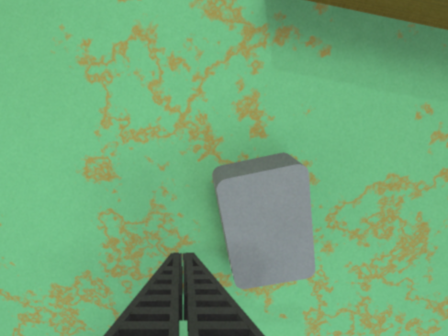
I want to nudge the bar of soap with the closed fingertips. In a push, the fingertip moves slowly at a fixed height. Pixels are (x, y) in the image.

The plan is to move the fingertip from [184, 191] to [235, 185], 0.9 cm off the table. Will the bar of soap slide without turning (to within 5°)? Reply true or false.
false
